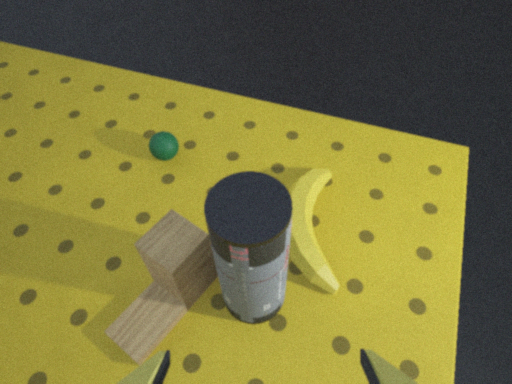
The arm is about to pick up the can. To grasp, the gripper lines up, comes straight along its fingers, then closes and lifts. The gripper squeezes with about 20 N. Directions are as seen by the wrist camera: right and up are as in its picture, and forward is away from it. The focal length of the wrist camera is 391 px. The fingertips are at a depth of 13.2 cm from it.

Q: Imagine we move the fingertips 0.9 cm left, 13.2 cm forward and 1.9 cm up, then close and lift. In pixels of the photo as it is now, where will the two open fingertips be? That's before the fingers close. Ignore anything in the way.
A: [199, 246] and [294, 245]

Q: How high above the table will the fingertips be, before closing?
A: 9.1 cm

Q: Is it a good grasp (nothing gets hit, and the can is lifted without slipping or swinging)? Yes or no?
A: Yes

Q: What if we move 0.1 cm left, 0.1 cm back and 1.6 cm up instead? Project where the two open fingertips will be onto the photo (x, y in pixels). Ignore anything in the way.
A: [166, 311] and [357, 309]

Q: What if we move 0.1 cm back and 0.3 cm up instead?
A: [170, 348] and [360, 347]

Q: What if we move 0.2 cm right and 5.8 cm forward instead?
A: [200, 306] and [332, 305]

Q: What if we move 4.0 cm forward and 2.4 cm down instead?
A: [190, 372] and [335, 371]

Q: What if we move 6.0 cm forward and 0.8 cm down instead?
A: [198, 321] and [328, 320]

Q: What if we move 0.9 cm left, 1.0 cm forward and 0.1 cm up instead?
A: [152, 341] and [327, 340]
